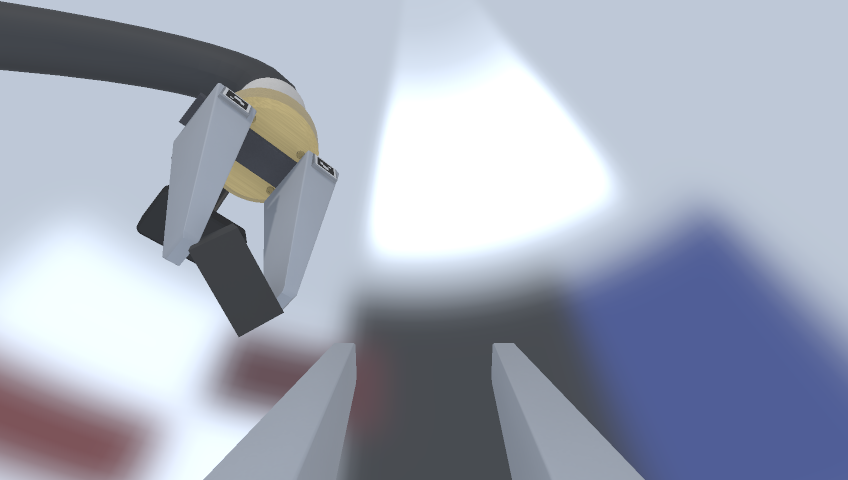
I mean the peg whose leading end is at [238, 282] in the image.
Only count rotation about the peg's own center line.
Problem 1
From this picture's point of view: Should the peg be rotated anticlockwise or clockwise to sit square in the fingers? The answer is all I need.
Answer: Anticlockwise
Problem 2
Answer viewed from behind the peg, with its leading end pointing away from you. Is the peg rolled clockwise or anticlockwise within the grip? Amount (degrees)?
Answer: 30° anticlockwise
